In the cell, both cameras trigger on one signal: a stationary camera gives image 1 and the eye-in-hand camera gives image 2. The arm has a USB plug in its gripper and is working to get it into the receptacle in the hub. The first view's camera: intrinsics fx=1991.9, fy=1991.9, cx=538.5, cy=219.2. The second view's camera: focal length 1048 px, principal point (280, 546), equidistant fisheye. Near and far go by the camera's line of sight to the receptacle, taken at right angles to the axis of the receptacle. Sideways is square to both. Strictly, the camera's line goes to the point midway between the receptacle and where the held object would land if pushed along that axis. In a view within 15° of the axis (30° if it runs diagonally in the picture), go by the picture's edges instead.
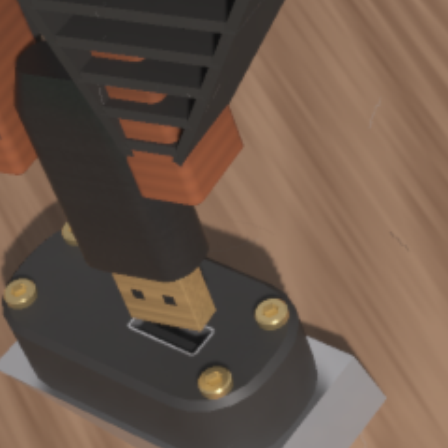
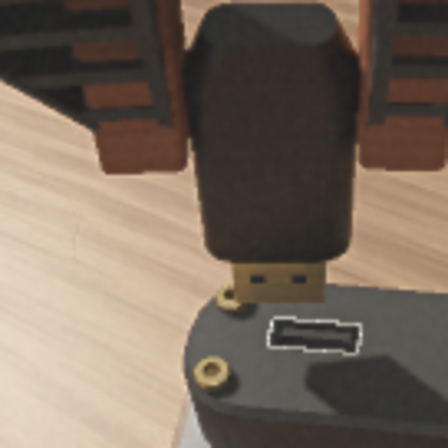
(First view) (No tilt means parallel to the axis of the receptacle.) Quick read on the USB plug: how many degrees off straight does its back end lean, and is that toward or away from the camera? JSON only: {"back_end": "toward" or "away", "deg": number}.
{"back_end": "away", "deg": 7}
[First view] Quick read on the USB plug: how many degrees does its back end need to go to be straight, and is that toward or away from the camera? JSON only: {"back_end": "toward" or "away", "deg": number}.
{"back_end": "toward", "deg": 7}
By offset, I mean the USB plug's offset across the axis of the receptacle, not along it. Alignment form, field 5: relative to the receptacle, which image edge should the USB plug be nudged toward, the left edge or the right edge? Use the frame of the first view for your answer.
Left edge
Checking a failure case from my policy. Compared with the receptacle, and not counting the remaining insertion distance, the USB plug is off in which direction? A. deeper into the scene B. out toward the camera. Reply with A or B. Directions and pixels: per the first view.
B
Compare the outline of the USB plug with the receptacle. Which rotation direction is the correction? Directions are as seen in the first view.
Clockwise
